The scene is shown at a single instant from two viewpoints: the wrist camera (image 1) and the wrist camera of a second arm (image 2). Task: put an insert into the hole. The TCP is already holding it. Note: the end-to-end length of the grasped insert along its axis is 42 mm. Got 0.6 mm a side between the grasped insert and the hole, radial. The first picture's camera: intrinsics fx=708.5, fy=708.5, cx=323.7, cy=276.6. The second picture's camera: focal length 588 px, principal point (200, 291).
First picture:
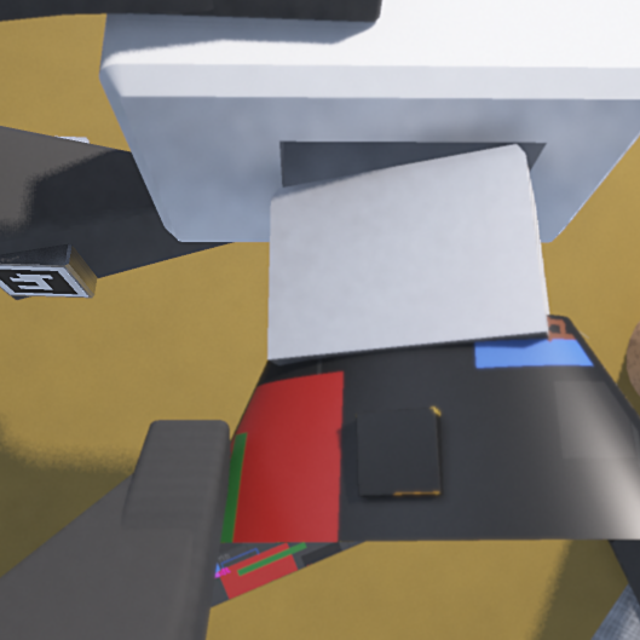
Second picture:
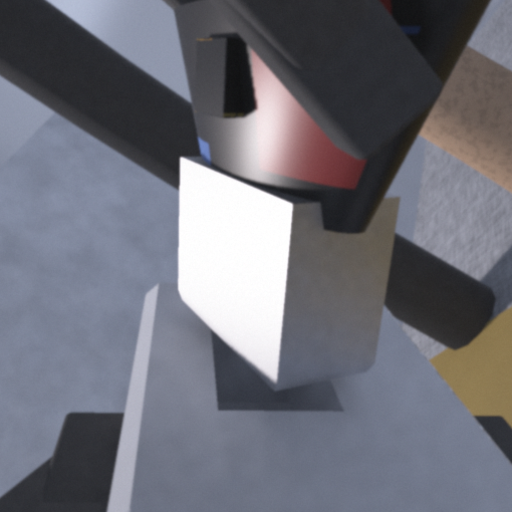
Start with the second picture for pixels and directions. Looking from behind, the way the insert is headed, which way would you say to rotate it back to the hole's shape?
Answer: Clockwise.
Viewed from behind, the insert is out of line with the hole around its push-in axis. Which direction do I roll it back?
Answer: Clockwise
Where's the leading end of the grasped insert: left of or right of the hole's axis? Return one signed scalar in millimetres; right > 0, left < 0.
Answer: -0.3
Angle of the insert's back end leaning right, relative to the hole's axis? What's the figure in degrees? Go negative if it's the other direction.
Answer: 0
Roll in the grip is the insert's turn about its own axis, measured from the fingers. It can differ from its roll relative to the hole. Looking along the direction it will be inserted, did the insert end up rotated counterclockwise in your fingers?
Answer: Yes
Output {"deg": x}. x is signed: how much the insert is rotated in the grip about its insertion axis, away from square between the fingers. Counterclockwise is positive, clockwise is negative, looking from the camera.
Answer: {"deg": 22}
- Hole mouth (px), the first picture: (405, 172)
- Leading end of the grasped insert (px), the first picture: (404, 191)
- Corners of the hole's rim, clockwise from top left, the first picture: (279, 141), (547, 142), (513, 199), (283, 198)
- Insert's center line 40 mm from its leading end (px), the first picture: (421, 522)
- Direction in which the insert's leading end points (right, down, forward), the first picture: [-0.01, -0.94, 0.35]
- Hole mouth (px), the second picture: (264, 348)
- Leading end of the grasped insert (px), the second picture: (263, 331)
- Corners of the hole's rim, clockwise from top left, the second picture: (208, 304), (297, 305), (344, 411), (217, 410)
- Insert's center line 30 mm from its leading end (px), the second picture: (279, 109)
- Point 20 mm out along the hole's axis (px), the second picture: (274, 212)
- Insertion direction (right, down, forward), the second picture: [-0.02, 0.93, 0.37]
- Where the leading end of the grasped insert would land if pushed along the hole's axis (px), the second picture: (262, 349)
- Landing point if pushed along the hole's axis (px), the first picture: (403, 171)
